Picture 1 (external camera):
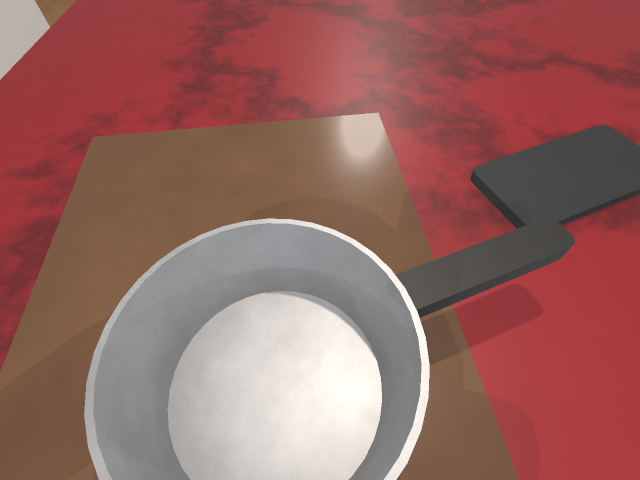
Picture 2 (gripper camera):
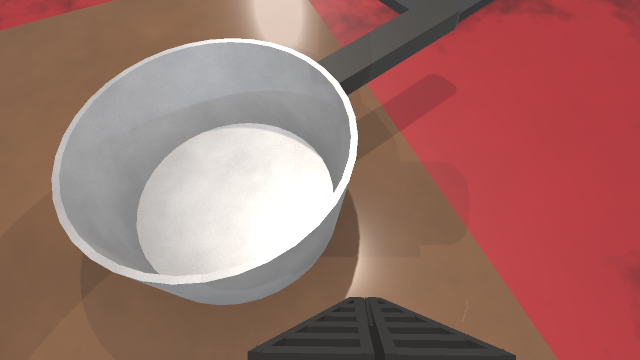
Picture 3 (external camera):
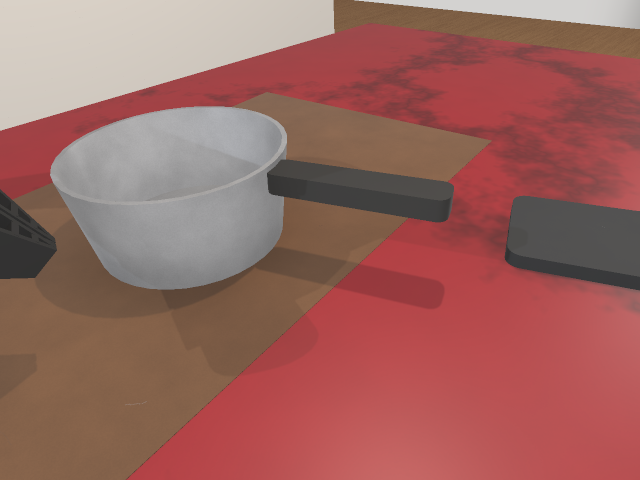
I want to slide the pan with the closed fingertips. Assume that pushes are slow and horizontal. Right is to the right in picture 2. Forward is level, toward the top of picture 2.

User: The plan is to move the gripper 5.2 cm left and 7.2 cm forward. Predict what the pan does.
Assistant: It slides along with almost no turn.
